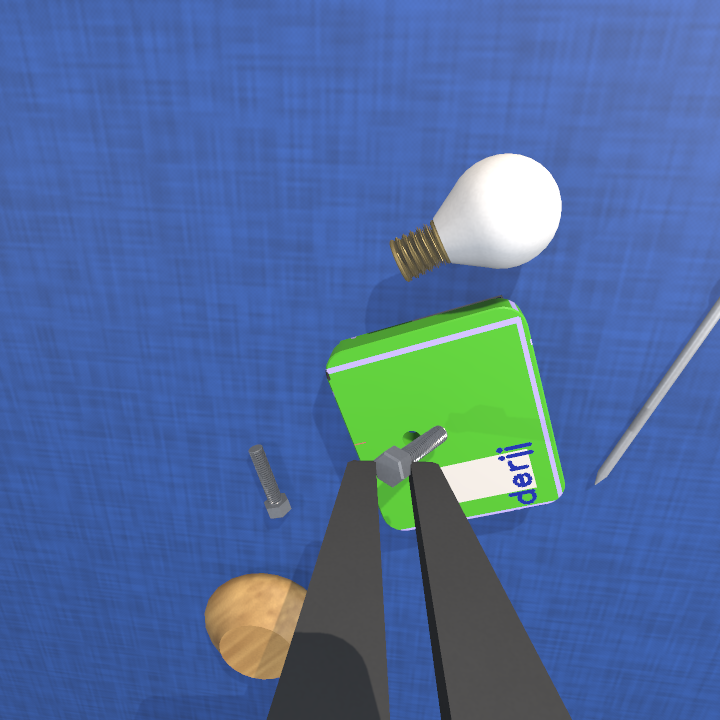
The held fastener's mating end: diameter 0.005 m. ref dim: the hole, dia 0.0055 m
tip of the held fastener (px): (439, 433)
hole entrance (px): (412, 438)
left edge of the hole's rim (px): (402, 438)
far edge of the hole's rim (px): (412, 446)
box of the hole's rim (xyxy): [402, 430, 421, 446]
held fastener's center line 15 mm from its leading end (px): (412, 453)
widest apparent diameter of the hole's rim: 19 px
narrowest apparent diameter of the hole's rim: 16 px
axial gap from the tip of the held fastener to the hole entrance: 5.1 mm
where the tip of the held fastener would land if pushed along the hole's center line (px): (439, 424)
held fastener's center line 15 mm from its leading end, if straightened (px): (441, 465)

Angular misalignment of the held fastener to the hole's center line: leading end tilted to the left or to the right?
right

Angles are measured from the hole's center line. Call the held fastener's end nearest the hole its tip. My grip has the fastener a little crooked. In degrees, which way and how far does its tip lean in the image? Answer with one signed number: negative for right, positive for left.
-29°

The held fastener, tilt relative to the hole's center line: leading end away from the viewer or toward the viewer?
away

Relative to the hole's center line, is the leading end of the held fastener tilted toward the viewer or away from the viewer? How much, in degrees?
10 degrees away

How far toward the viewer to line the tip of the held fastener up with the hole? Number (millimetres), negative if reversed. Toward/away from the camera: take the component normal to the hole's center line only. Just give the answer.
-5.0
